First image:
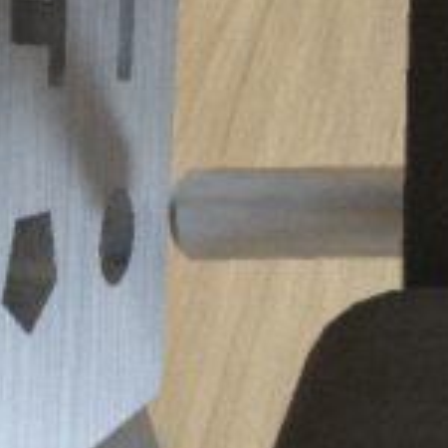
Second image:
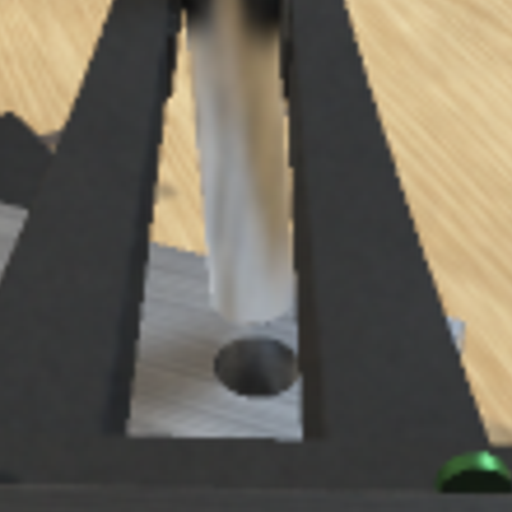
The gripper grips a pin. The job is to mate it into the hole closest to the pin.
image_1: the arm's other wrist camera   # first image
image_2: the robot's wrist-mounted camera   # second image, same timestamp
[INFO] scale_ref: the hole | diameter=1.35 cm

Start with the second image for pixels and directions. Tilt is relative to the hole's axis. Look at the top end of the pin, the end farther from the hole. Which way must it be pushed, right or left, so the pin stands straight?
Right

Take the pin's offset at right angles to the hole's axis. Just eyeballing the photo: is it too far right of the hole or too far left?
It's too far left.

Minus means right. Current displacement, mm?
1.0 mm

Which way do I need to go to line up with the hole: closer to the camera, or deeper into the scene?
Closer to the camera.

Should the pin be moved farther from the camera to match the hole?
No
